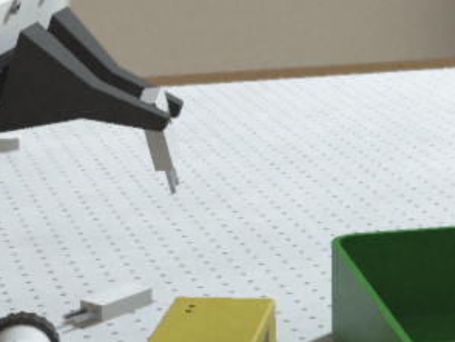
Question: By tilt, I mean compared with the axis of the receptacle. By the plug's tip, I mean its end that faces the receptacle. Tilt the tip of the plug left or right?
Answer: Left
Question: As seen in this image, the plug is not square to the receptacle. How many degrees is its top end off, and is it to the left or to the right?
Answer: 12 degrees, to the left
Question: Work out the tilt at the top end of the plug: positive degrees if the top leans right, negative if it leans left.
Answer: -12°
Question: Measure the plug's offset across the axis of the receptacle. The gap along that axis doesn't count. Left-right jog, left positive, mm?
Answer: -3.5 mm
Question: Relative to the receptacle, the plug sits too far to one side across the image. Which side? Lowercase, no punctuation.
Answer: left
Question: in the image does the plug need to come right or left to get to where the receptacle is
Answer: right
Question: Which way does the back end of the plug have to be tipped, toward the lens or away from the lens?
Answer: Away from the lens
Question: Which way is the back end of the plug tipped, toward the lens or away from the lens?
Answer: Toward the lens
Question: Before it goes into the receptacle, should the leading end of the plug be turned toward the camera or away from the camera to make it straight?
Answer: toward
